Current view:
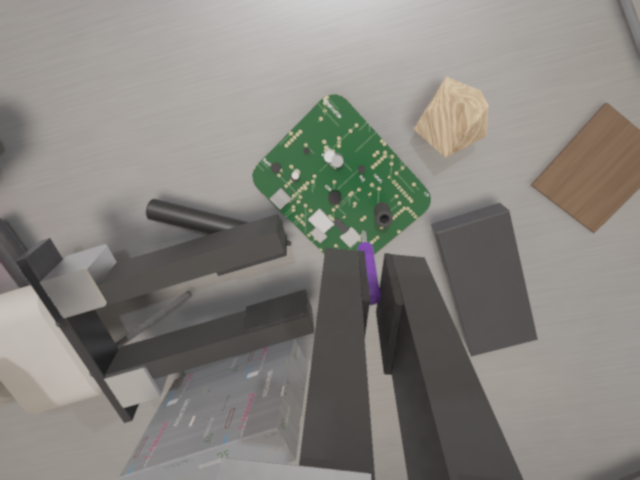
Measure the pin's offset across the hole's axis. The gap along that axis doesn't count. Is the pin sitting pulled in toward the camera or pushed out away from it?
Pushed out away from the camera, 3.0 mm.
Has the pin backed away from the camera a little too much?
Yes
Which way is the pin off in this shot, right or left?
It's off to the left.
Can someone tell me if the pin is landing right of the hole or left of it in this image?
It's landing left of it.
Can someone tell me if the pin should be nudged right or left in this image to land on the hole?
It should be nudged right.
